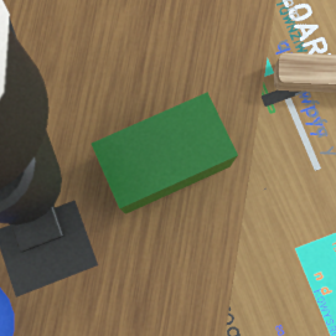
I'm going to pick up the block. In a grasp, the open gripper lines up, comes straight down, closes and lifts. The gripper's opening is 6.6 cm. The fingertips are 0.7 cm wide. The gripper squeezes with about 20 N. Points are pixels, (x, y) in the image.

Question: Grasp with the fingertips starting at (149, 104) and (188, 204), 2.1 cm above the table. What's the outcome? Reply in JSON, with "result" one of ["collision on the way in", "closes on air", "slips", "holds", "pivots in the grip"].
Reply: {"result": "holds"}
